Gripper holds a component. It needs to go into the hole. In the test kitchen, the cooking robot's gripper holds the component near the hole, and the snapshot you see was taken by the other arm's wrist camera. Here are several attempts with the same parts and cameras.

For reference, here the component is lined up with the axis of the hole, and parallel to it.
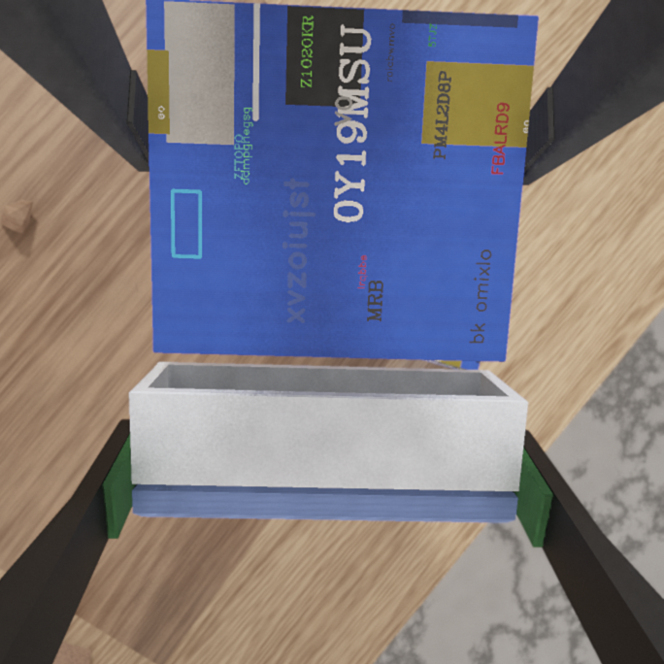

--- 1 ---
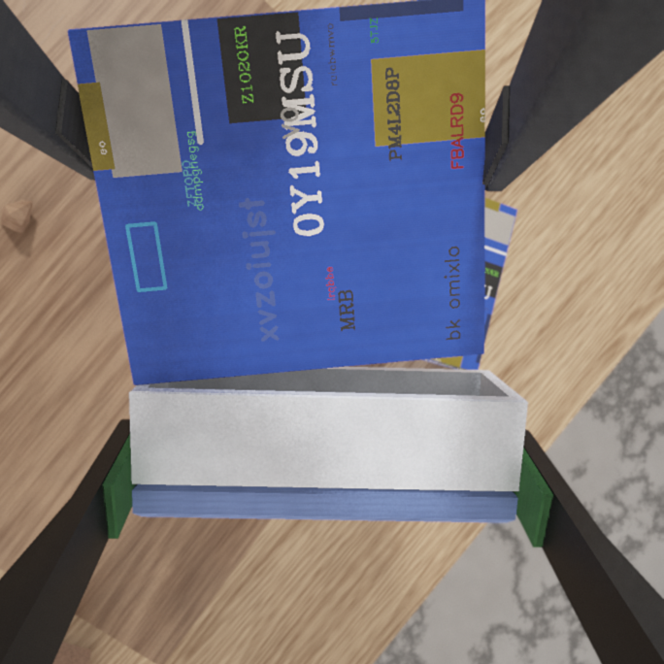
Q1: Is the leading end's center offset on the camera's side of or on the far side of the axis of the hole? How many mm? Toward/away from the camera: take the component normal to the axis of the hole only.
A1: 0.4 mm to the camera's side
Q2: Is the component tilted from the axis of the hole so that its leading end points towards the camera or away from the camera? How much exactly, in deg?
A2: 7° away
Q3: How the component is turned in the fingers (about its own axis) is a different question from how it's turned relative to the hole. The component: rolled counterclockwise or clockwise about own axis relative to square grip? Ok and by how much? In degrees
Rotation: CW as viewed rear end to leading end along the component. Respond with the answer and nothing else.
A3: 8° counterclockwise

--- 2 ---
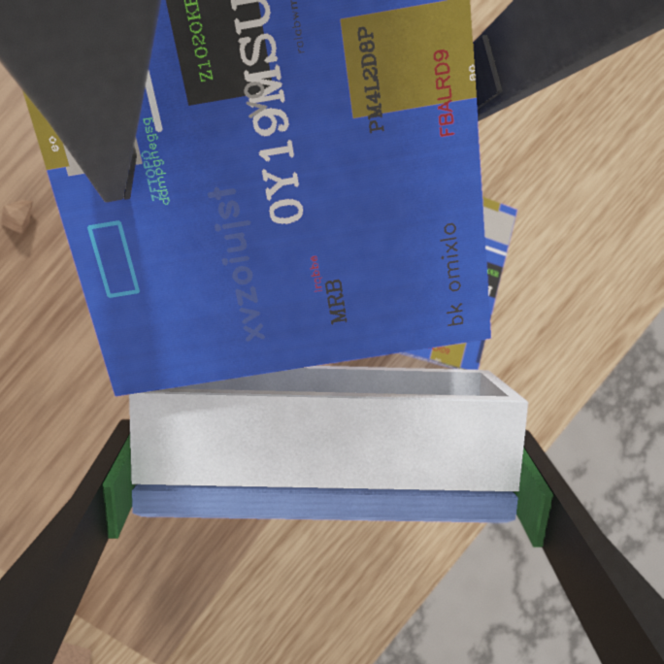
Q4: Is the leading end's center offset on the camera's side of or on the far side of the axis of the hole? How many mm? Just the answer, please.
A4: 11.7 mm to the camera's side
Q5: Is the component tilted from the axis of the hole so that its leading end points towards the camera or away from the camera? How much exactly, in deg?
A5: 9° away
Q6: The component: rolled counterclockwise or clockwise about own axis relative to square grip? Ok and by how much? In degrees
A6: 23° clockwise

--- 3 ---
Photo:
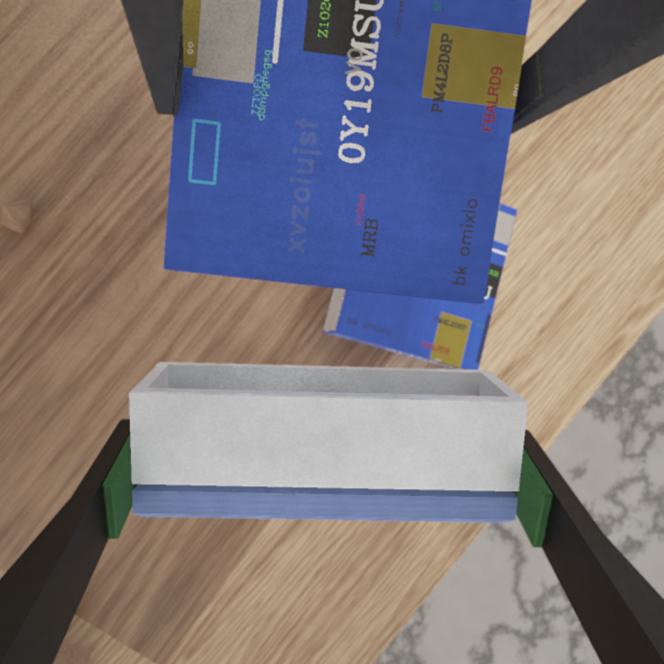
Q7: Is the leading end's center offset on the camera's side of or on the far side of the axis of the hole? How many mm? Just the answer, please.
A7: 17.8 mm to the far side
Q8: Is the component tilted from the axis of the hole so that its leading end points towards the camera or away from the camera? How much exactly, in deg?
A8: 2° towards
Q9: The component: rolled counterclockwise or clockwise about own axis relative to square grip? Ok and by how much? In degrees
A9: 14° clockwise

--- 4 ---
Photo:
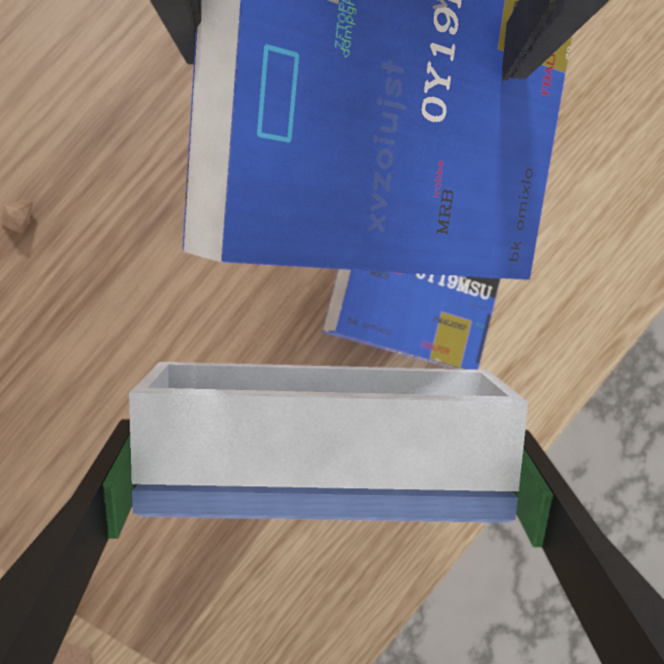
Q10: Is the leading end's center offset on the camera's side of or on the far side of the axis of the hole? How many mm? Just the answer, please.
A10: 10.8 mm to the camera's side
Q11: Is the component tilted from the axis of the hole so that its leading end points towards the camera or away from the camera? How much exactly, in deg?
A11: 0°
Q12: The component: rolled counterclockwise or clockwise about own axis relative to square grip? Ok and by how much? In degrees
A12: 30° counterclockwise

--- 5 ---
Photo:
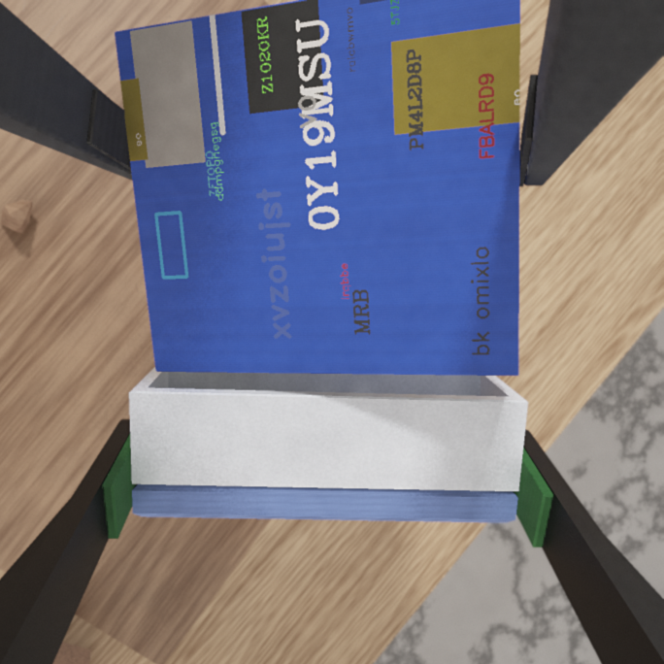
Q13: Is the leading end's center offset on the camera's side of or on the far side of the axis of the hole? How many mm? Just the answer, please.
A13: 9.8 mm to the camera's side
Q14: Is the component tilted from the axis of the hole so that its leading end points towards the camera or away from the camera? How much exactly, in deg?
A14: 1° away
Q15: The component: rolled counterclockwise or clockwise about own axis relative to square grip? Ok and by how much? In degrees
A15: 0°

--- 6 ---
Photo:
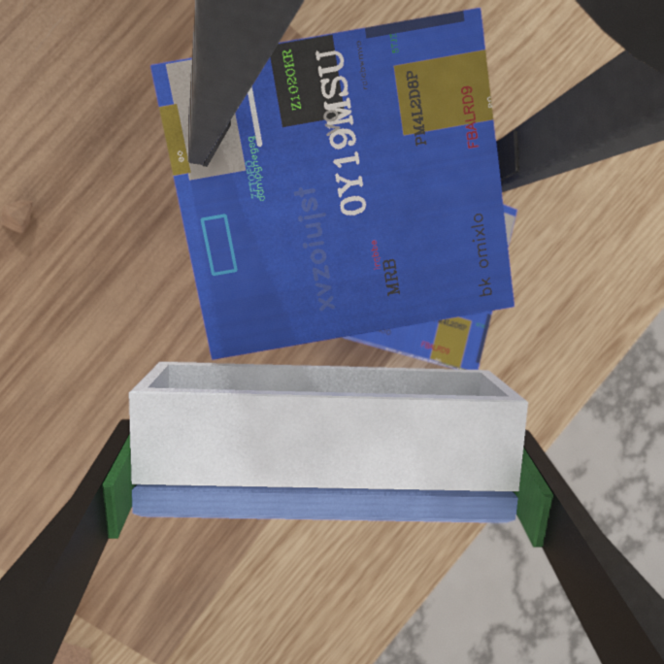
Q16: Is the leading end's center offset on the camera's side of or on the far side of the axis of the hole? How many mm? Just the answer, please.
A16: 23.7 mm to the far side
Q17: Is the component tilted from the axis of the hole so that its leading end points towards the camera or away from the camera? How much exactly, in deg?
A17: 0°
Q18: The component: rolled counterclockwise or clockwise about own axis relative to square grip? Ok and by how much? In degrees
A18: 20° clockwise

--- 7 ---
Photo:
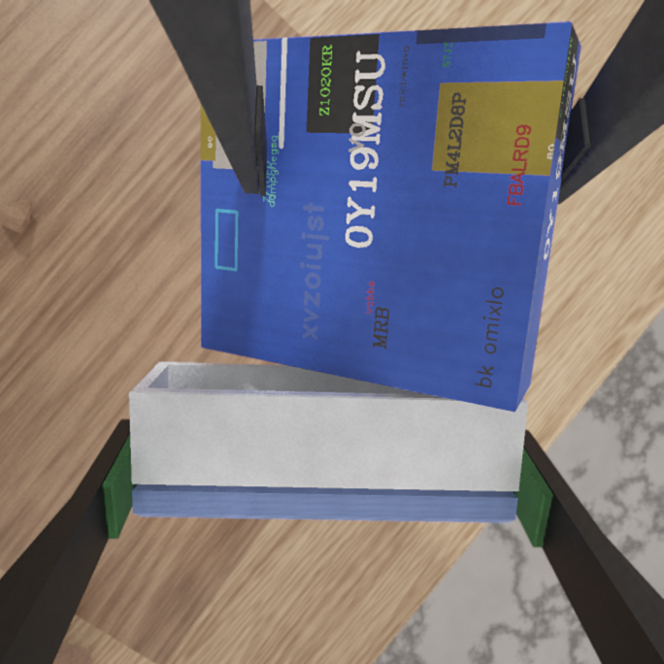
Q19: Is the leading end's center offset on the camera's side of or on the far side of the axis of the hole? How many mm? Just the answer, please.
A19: 2.7 mm to the far side
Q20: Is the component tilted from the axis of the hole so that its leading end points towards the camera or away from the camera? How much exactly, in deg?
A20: 4° away
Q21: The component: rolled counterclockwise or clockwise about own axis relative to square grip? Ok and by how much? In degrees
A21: 28° clockwise
